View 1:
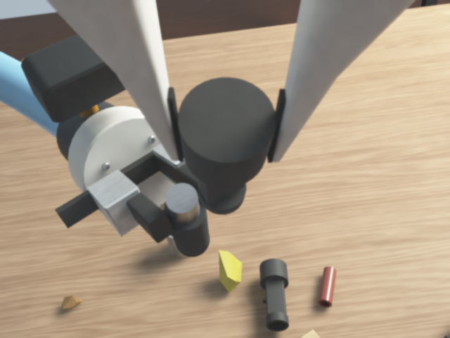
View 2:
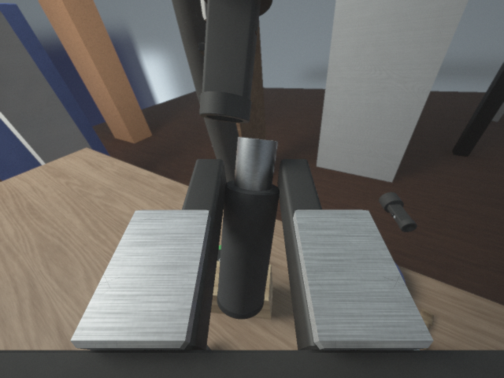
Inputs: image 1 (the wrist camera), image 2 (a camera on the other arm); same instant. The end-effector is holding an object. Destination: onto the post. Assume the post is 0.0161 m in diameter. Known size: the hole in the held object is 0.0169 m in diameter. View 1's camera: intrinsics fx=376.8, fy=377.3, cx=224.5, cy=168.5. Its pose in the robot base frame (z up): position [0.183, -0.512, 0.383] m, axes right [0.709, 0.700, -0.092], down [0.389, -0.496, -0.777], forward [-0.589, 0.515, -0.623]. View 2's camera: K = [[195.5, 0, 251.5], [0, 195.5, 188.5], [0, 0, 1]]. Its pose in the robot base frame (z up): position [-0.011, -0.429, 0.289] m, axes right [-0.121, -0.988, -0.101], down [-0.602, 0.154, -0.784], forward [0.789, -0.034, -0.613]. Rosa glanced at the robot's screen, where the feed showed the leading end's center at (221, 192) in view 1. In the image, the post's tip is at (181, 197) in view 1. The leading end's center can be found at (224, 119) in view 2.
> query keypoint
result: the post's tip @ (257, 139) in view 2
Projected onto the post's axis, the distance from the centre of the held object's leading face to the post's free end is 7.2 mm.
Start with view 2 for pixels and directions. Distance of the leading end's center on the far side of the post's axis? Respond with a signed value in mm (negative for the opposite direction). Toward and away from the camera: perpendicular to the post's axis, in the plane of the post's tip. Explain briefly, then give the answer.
View 2: leading end at (224, 119), post at (257, 139)
View 1: leading end at (221, 192), post at (181, 197)
Let g be the gap along the axis, d the offset away from view 2's camera, and s the offset to the right in view 2
s ≈ -14.7 mm
In view 2 it looks 7.2 mm out along the axis: 1.0 g + 0.01 d = 7.2
In view 1 it looks -2.7 mm out along the axis: 0.38 g - 0.83 d - 0.41 s = -2.7
Solving: g = 7.1 mm, d = 13.7 mm
=> 13.7
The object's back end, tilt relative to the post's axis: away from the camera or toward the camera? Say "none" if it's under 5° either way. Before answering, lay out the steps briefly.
If it were straight, the object would be seen about 94° from end-on
It's seen about 97° from end-on
Its back end leans 97 - 94 = 3° away from the camera, so its leading end points toward the camera
=> none
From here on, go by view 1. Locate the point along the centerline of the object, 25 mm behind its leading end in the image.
(223, 172)
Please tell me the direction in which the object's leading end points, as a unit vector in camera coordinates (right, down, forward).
[-0.03, 0.39, 0.92]
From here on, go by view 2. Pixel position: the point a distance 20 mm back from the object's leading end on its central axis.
(228, 70)
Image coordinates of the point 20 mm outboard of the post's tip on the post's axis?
(263, 84)
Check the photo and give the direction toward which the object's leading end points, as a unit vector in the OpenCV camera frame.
[-0.12, 0.97, 0.20]
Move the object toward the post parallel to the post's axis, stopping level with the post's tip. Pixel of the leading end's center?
(223, 135)
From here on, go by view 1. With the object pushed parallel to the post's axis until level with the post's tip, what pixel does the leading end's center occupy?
(221, 198)
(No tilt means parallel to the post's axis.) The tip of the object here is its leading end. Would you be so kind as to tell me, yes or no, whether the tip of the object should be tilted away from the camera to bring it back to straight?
No
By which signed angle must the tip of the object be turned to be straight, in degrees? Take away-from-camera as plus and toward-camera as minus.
-3°
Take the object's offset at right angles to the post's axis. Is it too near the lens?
Yes
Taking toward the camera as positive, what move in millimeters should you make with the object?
-3.1 mm
